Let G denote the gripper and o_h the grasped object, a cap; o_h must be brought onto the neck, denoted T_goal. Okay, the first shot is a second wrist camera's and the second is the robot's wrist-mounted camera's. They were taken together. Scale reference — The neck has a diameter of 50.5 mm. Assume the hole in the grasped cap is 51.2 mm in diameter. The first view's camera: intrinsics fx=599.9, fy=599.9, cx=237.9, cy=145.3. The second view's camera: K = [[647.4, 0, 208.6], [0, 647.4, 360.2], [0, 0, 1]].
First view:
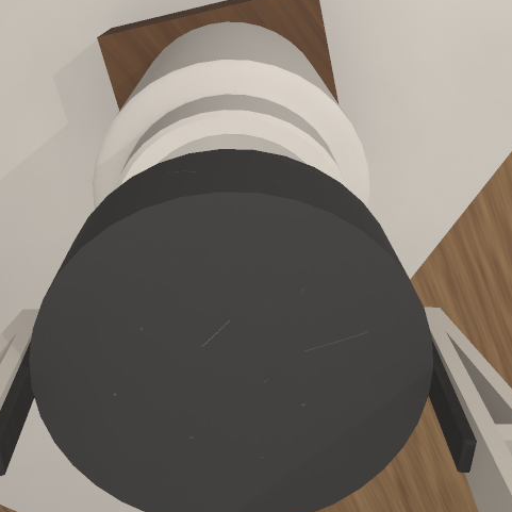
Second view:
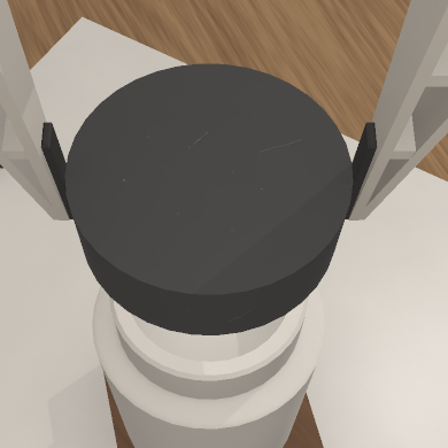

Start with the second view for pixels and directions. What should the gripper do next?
It's lined up and straight, so guide it straight on.
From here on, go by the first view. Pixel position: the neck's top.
(231, 229)
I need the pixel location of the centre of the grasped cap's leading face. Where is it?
(231, 307)
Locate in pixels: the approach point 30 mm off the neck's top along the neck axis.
(231, 315)
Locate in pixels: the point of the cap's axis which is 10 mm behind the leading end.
(232, 347)
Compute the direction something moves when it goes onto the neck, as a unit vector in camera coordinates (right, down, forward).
[-0.01, -0.32, 0.95]
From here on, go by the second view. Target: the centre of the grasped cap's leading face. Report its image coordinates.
(208, 220)
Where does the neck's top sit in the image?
(208, 286)
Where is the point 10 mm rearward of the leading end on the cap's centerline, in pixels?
(209, 190)
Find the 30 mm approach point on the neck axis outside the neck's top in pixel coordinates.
(208, 214)
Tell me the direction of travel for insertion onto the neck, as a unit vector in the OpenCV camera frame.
[0.00, 0.40, 0.92]
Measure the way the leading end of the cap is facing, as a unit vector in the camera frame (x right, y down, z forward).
[0.00, 0.40, 0.92]
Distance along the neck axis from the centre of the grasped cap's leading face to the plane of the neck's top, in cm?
2.78 cm
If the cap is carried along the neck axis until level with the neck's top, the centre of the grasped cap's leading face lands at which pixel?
(208, 286)
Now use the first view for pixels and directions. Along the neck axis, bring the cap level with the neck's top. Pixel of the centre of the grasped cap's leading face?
(231, 230)
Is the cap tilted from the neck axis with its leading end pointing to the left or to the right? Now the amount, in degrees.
0 deg
